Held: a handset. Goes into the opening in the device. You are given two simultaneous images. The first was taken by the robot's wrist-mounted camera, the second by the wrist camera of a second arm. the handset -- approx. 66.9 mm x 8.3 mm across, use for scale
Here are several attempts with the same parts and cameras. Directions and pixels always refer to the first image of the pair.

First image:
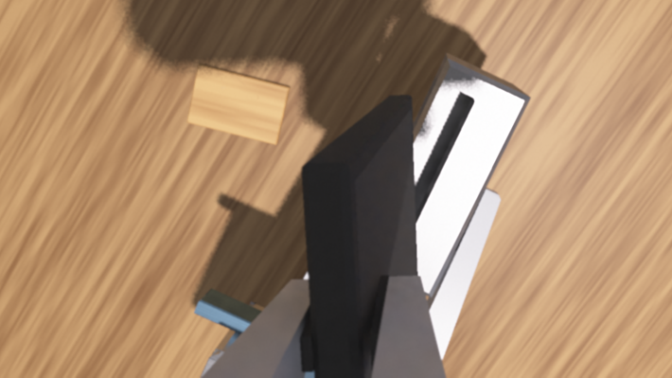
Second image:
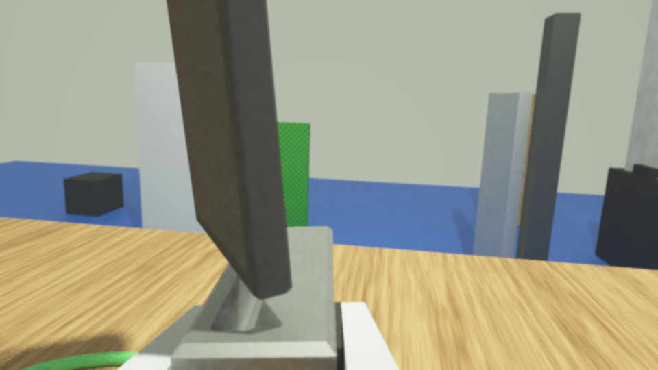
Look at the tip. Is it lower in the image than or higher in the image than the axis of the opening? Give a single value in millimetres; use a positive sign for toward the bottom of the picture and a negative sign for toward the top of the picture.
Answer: +2.3
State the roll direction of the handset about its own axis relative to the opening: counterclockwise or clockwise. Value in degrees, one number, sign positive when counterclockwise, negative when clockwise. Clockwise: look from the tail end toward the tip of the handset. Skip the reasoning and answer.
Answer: +27
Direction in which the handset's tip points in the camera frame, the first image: [0.09, -0.15, 0.98]
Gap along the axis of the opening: 7.4 mm

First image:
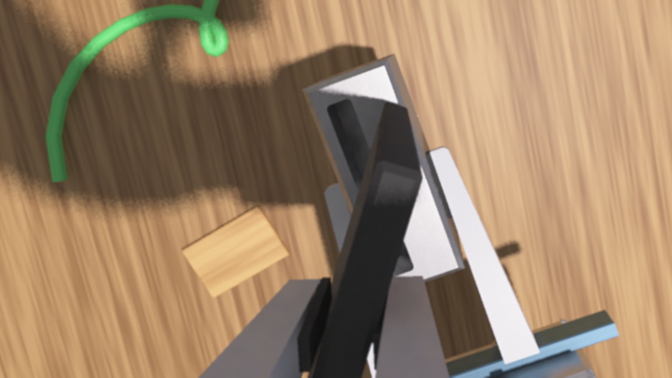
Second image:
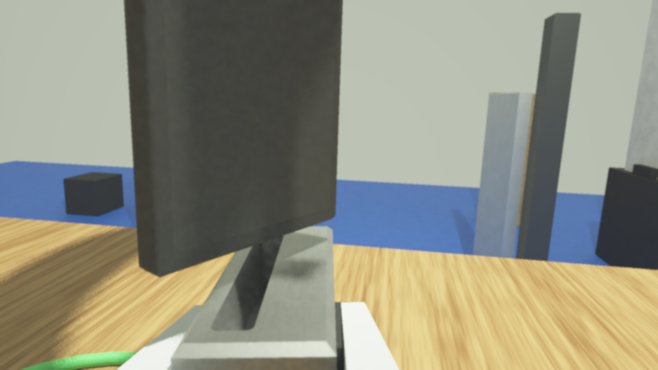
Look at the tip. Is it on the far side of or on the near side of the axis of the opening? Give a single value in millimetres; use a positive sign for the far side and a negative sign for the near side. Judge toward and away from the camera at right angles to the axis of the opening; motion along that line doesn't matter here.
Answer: -0.1
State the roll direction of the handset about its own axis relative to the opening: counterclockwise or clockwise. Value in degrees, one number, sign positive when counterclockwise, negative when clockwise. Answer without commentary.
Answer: -37
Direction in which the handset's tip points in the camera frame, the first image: [-0.05, -0.13, 0.99]
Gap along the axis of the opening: 8.4 mm

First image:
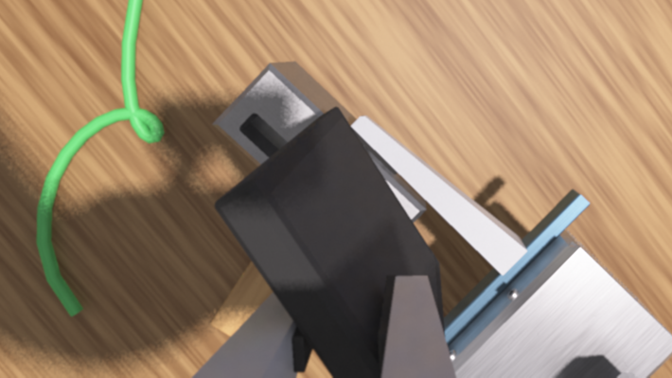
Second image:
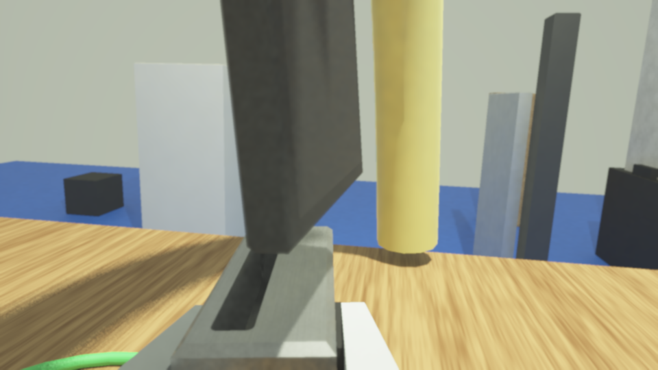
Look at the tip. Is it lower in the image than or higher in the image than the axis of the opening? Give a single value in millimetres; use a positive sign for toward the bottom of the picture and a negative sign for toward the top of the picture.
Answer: -0.8
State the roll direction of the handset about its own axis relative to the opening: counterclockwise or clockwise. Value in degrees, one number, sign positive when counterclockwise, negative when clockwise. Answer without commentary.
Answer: -14
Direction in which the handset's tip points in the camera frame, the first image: [0.00, -0.14, 0.99]
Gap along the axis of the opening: 23.3 mm

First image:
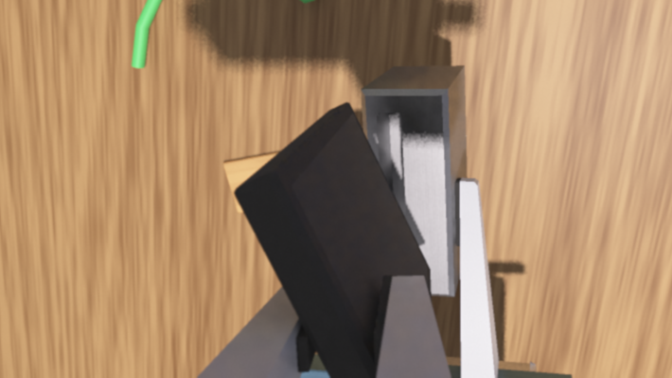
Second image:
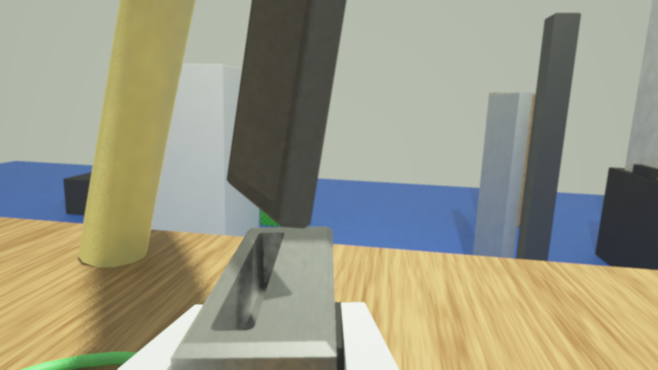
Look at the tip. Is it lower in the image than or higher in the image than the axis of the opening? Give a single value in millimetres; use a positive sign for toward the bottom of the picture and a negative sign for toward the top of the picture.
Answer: -9.7
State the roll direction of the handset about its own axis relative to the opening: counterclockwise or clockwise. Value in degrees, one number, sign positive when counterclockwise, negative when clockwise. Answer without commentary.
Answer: +23
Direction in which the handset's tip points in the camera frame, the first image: [0.00, -0.14, 0.99]
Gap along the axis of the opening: 17.3 mm
